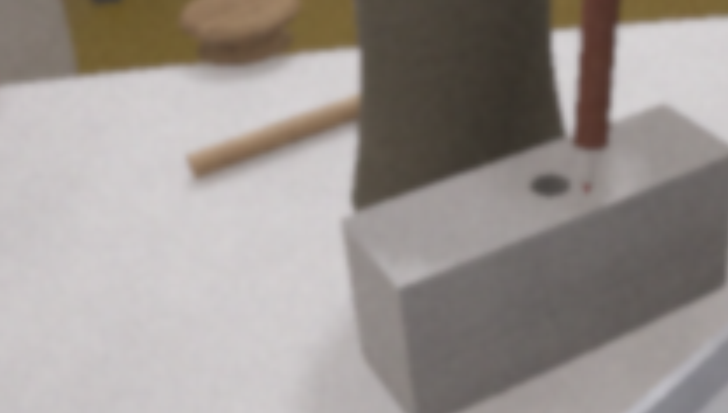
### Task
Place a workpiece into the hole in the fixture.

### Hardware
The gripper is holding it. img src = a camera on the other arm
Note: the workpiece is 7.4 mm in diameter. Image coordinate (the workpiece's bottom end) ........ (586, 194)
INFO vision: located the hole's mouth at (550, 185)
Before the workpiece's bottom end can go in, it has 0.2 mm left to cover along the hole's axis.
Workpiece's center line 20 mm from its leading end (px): (593, 102)
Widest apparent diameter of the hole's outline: 42 px
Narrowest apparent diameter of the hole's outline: 23 px
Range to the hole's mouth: 21.9 cm
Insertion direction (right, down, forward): [0.02, 0.86, 0.51]
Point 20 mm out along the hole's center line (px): (548, 100)
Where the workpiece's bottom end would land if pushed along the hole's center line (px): (586, 194)
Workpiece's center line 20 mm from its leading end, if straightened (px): (586, 108)
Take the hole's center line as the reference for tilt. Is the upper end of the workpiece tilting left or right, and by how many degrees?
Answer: Right, 4 degrees
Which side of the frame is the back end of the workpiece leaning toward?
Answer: Right
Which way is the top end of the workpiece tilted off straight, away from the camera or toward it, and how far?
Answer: Away from the camera, 8 degrees
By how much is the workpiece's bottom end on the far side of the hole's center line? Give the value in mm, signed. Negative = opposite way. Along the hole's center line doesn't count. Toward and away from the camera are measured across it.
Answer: -3.7
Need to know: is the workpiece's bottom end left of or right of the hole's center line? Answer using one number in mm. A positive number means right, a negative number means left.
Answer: +7.4
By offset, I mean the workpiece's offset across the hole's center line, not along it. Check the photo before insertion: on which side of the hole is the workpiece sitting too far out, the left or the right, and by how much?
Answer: The right, 7.4 mm
